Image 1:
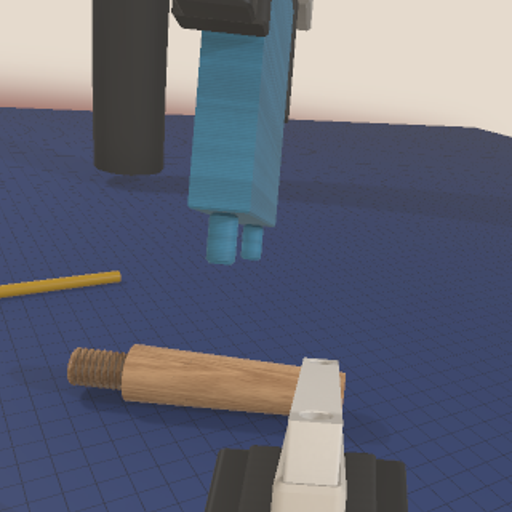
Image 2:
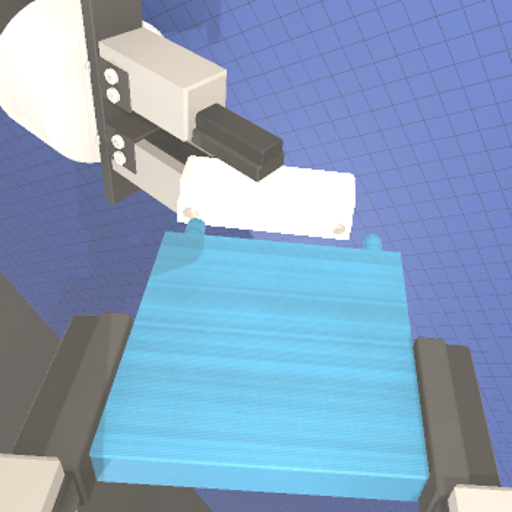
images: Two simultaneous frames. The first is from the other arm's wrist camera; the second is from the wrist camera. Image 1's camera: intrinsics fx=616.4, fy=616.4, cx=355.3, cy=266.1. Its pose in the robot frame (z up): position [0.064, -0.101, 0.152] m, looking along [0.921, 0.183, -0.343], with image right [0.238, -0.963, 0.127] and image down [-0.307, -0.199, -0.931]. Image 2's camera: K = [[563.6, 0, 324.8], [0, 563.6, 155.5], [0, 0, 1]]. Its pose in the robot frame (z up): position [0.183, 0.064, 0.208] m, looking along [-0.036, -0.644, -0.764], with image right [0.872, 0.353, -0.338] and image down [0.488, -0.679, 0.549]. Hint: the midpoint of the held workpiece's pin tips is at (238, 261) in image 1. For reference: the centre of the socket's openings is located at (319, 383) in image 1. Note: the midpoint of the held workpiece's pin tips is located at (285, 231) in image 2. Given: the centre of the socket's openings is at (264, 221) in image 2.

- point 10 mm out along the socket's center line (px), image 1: (323, 334)
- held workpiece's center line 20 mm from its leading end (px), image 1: (246, 165)
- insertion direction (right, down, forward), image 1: [-0.09, 1.00, 0.02]
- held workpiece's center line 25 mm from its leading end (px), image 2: (278, 304)
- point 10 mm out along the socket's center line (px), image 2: (261, 243)
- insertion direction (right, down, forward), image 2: [0.01, -0.59, 0.80]
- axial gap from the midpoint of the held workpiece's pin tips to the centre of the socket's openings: 22.9 mm
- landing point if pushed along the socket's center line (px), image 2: (290, 178)
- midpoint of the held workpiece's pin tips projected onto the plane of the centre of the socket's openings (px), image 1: (229, 369)
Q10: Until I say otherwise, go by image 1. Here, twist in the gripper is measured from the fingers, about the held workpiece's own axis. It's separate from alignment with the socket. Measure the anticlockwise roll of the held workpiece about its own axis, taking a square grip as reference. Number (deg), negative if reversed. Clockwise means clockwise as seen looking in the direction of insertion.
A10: 0.0
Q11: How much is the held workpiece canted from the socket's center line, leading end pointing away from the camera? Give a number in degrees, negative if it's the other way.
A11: 0.0
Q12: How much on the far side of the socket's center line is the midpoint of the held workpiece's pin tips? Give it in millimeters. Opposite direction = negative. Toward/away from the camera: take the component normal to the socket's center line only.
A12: 8.0
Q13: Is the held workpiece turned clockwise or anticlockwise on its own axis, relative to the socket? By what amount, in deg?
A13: 1.2° anticlockwise
